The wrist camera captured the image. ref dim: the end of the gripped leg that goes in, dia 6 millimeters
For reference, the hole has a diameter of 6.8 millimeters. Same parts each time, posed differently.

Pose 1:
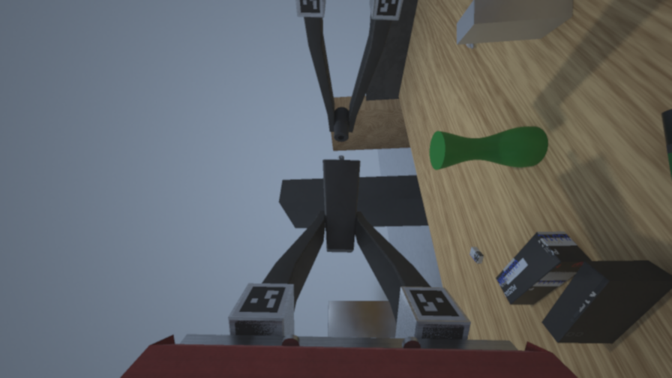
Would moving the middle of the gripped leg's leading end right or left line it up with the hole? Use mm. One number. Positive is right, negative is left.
0
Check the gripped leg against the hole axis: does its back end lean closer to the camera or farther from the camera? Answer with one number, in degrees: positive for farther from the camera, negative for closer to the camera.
0
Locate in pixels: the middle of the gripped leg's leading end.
(341, 156)
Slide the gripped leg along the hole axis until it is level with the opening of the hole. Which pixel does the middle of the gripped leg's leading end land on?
(341, 137)

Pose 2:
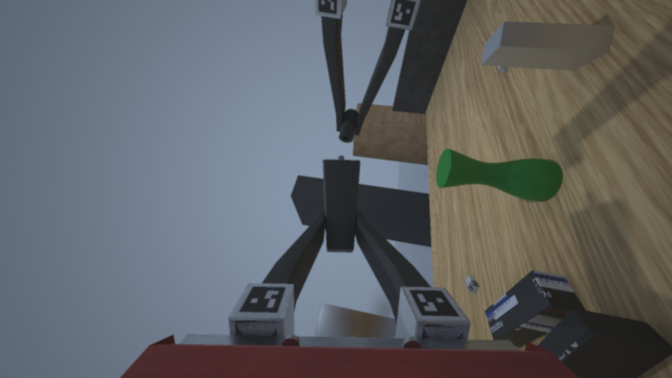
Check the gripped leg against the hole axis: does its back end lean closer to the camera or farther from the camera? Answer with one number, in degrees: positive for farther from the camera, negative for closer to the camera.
0
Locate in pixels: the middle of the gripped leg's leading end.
(341, 156)
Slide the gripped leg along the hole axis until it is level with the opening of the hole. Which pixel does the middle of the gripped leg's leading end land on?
(345, 136)

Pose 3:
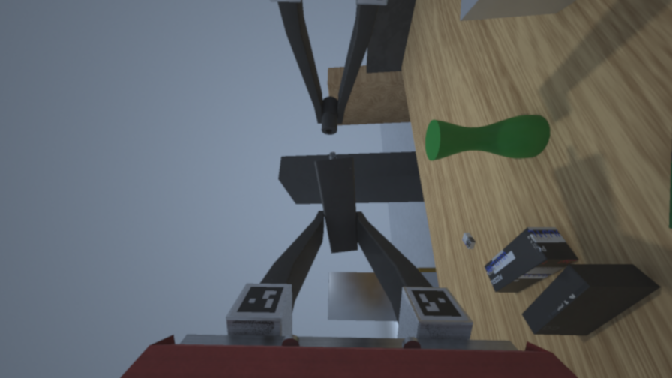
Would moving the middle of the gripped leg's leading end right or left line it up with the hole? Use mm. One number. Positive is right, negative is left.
-3
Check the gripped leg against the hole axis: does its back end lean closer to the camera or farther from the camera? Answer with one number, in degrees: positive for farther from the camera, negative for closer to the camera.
1
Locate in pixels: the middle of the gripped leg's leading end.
(332, 153)
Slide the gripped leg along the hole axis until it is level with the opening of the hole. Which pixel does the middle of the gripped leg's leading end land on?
(333, 131)

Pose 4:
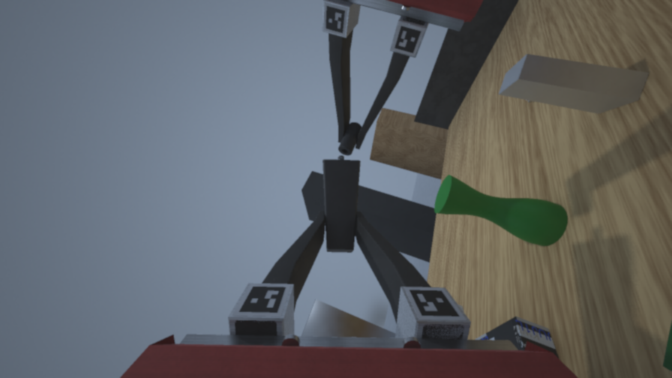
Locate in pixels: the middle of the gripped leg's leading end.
(341, 156)
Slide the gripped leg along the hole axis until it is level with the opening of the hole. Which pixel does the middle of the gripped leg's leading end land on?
(345, 146)

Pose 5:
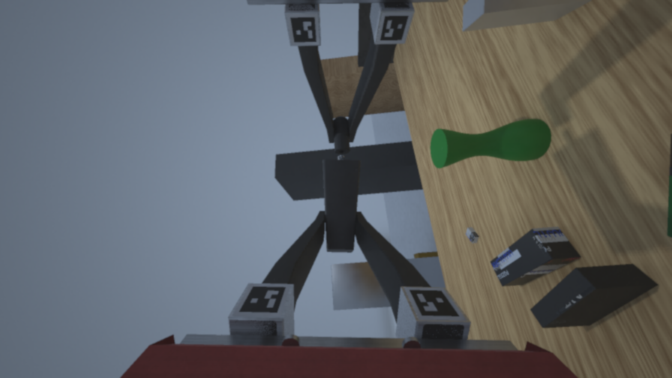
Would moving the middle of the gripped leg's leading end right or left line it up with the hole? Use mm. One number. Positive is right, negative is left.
1
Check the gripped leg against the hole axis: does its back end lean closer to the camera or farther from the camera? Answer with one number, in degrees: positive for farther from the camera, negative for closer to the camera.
-10
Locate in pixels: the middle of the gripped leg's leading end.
(341, 156)
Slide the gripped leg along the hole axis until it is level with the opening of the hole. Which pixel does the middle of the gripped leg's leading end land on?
(340, 151)

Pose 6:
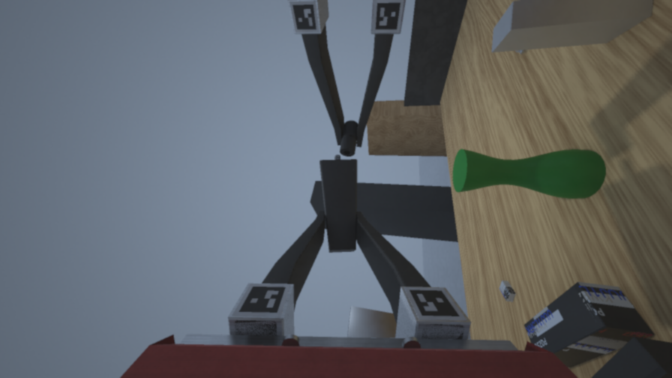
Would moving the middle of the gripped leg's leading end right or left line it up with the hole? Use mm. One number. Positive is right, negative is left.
8
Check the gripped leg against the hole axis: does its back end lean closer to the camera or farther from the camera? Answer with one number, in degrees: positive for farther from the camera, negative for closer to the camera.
0
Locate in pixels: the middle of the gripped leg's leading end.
(337, 156)
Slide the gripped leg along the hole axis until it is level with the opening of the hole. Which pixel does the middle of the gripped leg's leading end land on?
(338, 151)

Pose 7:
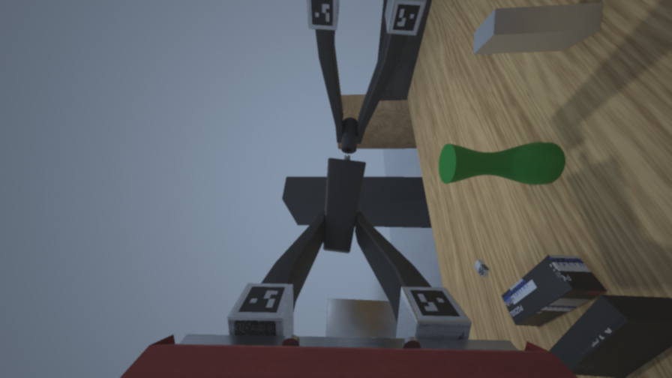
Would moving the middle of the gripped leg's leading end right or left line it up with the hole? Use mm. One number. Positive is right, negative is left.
1
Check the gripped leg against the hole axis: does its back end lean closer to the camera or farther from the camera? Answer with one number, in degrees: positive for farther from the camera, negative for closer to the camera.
1
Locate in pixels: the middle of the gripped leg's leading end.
(347, 156)
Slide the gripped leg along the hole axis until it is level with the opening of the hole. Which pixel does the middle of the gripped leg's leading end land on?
(347, 149)

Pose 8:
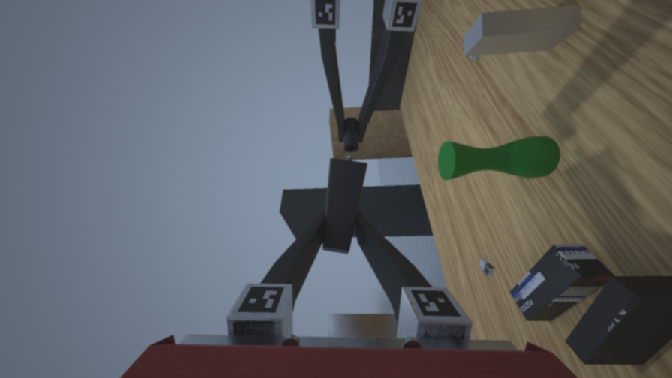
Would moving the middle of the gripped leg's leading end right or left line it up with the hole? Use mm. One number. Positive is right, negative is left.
2
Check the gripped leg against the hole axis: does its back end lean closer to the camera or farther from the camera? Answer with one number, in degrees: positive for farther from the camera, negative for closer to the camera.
1
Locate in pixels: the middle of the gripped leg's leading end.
(349, 157)
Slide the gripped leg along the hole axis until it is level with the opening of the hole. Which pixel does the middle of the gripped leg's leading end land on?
(349, 148)
